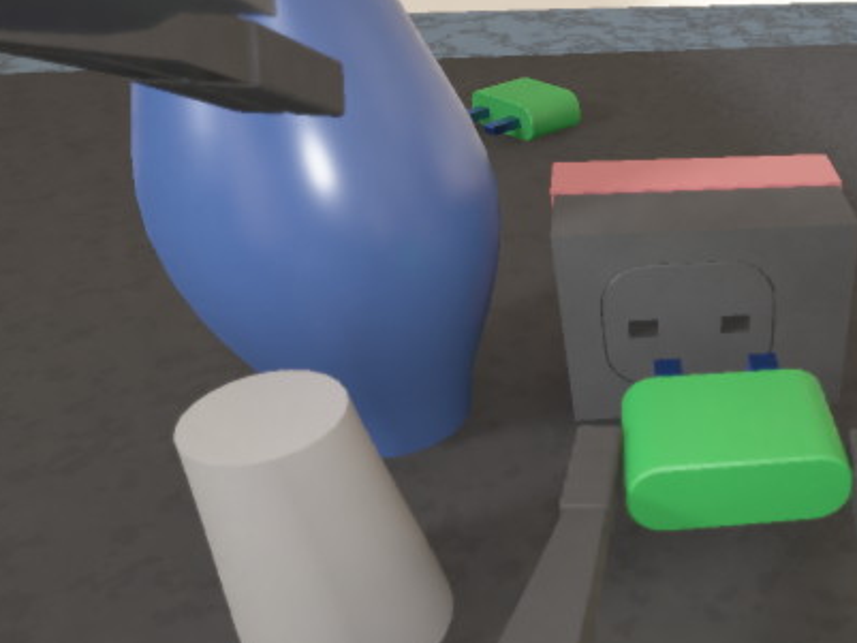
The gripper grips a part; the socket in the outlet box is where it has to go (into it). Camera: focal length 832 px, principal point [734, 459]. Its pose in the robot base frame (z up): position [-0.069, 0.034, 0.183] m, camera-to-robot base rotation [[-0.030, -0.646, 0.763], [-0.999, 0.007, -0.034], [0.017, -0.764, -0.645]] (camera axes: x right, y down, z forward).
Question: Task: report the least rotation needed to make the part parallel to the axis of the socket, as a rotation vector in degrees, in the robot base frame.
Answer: [0, 0, 0]
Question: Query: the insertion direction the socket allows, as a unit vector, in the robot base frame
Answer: [1.00, 0.10, 0.00]
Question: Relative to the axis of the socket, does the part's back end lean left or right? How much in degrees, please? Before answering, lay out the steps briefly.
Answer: Tip at [714, 362]
30 mm back along its center line: [730, 442]
If it were straight, that would be at [730, 442]
The difference has a component of 0.5 px right
At about 4.85 px/mm, that's 0.5 / 4.85 = 0.1 mm
Its back end leans asin(0.1 / 30) = 0° that way
Answer: 0°
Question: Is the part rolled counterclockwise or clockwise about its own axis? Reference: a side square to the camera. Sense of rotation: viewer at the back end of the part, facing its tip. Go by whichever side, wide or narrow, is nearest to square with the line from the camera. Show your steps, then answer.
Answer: Across its tip, its midline runs from [653, 365] to [774, 358]
Square to the camera, that would run from [654, 374] to [773, 349]
So it's rolled about 10° clockwise
Answer: Clockwise
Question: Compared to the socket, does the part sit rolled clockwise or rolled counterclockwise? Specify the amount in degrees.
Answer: 0°
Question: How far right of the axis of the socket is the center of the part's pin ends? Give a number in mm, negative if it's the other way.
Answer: 4.2
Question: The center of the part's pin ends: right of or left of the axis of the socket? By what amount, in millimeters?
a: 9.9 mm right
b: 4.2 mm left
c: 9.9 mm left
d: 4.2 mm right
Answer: d
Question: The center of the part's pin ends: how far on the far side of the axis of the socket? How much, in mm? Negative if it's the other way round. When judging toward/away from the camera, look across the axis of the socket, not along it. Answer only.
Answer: 4.7
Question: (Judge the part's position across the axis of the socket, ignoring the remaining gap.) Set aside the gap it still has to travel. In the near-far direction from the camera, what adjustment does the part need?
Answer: Move it nearer the camera.
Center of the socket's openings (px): [689, 326]
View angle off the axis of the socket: 31°
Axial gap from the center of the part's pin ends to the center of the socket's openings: 9.8 mm
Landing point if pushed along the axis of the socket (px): [709, 339]
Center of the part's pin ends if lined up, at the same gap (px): [693, 348]
